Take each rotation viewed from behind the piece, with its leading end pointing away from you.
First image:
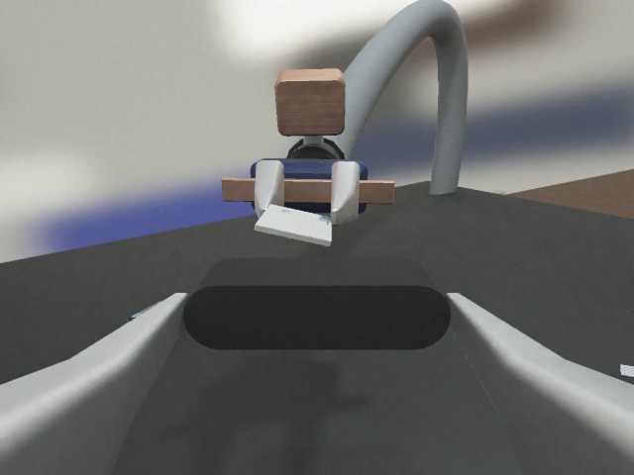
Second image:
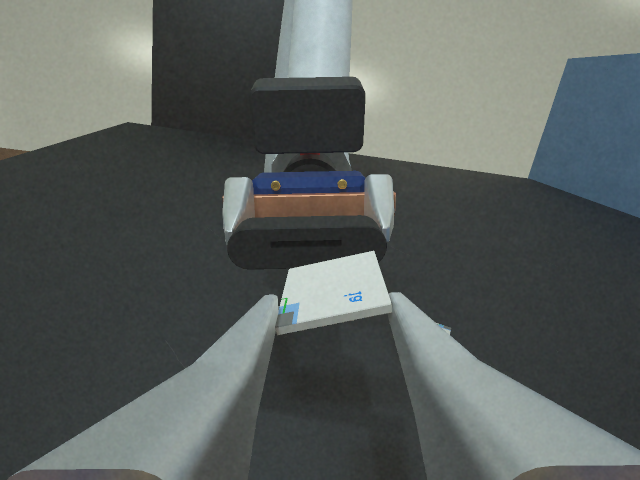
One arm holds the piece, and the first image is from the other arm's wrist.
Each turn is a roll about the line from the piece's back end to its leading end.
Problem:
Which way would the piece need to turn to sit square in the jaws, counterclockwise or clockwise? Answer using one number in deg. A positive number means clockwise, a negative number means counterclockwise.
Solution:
12

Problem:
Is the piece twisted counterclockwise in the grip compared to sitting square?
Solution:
Yes

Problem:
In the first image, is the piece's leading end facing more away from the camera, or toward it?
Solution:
Toward
